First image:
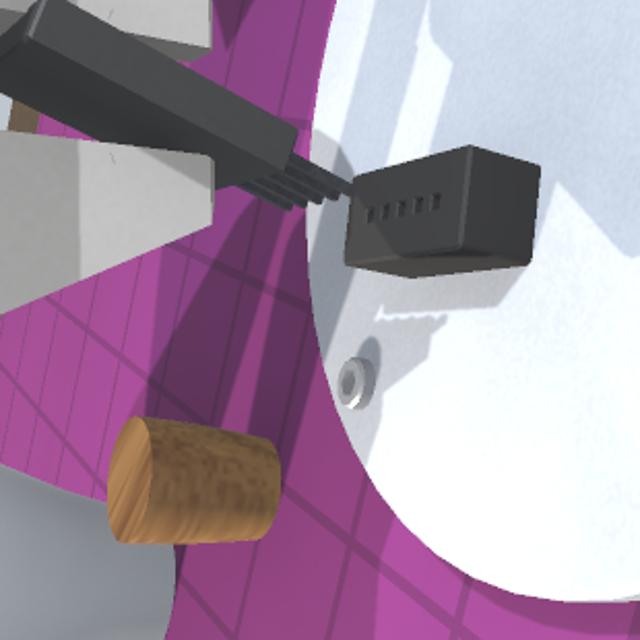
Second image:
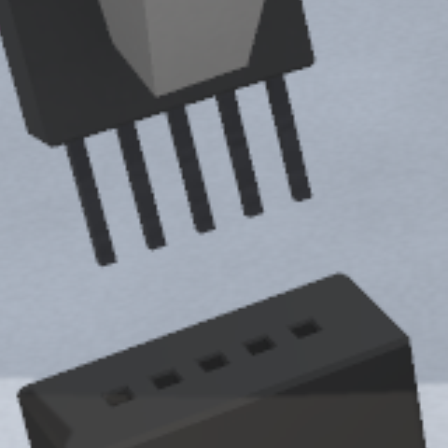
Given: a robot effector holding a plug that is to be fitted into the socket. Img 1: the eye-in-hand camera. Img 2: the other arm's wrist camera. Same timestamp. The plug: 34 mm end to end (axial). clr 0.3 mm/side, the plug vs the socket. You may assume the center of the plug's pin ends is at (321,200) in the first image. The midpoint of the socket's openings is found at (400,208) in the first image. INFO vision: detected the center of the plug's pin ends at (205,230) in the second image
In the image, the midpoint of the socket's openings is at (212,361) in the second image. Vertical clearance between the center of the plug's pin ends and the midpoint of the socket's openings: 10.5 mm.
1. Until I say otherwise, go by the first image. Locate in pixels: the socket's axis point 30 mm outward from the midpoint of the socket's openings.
(142,146)

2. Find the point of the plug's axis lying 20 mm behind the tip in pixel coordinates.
(151,112)

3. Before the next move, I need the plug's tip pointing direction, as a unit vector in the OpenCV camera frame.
[0.76, 0.34, 0.55]

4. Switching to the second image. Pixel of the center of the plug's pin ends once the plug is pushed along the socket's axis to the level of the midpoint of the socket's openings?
(232,366)

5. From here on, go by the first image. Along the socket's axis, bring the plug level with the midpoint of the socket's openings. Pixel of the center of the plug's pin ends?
(403,219)

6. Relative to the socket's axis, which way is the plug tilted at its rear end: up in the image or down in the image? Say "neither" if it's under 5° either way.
Up

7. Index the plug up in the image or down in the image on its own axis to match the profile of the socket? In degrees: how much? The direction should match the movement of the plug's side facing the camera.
0°

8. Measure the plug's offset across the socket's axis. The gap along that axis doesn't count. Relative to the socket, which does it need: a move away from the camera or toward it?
away

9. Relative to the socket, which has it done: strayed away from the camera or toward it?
toward
